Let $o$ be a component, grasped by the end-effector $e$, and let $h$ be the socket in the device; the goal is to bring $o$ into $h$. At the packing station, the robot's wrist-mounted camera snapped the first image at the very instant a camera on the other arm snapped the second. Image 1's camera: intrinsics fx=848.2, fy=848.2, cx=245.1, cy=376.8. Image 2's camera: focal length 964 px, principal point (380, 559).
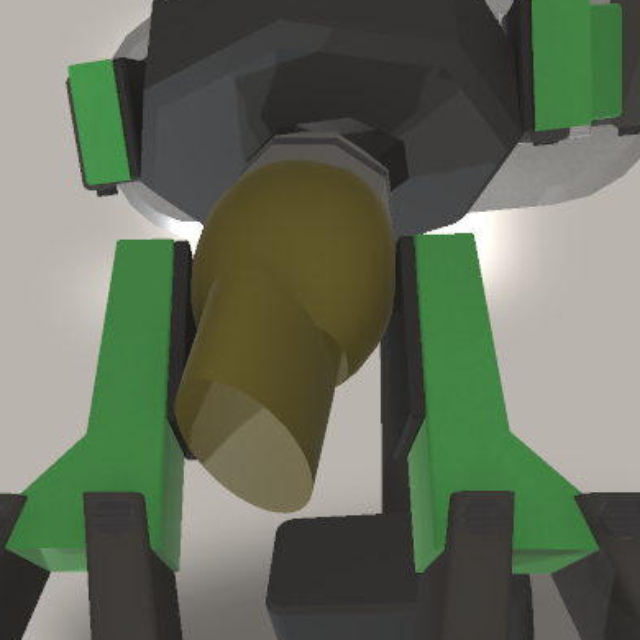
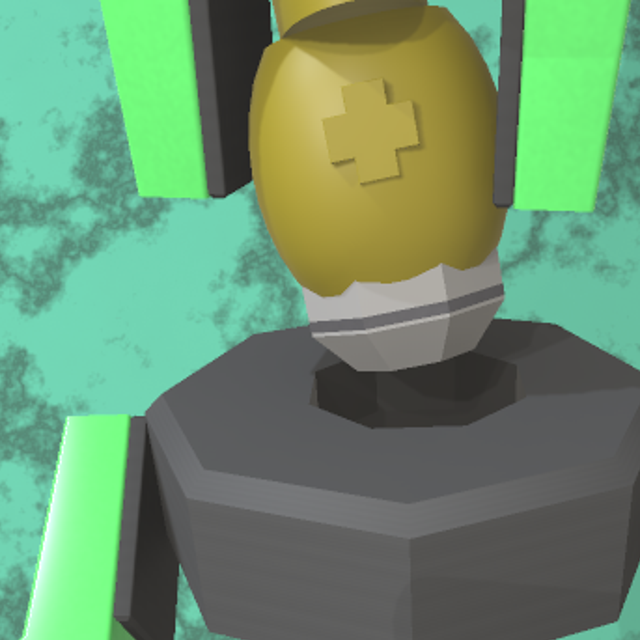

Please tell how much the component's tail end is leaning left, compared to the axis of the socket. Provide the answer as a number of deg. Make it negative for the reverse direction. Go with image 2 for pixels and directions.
9

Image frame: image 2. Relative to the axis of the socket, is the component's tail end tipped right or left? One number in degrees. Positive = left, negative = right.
9

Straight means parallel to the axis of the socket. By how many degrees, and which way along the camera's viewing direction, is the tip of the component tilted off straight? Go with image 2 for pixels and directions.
11° toward the camera

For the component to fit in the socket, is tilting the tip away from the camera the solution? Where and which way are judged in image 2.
Yes

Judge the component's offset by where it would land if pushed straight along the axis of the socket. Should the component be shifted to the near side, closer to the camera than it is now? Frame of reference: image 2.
Yes

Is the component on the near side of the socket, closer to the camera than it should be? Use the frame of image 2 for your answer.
No
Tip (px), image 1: (324, 166)
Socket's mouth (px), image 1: (328, 169)
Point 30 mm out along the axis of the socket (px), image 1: (327, 347)
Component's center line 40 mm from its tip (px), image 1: (263, 393)
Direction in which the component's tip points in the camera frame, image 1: [0.24, -0.85, 0.47]
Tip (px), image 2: (415, 356)
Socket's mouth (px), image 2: (416, 383)
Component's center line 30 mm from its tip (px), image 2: (364, 75)
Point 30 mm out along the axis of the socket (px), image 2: (410, 94)
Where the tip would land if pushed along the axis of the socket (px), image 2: (416, 371)
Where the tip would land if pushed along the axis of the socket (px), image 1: (324, 155)

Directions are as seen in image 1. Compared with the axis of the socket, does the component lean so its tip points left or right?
Right
